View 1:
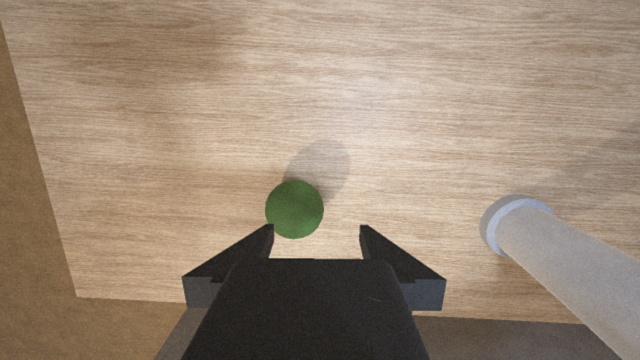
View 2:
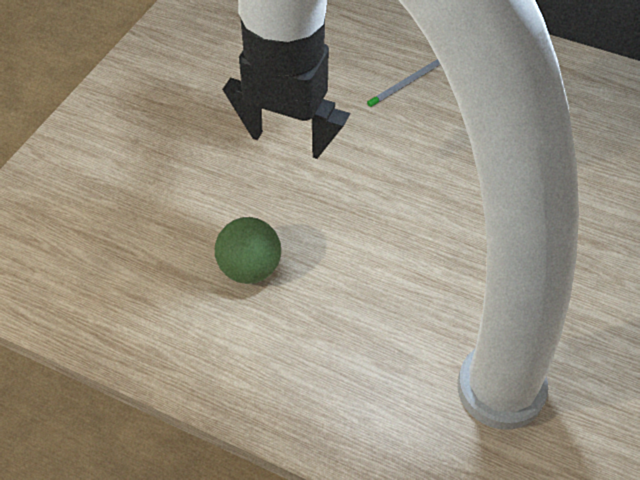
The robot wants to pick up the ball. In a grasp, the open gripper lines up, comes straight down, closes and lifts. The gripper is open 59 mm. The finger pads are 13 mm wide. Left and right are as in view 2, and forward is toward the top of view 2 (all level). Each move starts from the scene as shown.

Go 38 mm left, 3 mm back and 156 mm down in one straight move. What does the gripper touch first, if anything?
The ball

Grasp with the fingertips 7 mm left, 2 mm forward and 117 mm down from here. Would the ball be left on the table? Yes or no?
Yes

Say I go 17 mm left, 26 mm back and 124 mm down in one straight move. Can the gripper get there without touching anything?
No.

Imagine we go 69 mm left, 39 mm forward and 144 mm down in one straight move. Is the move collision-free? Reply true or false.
true
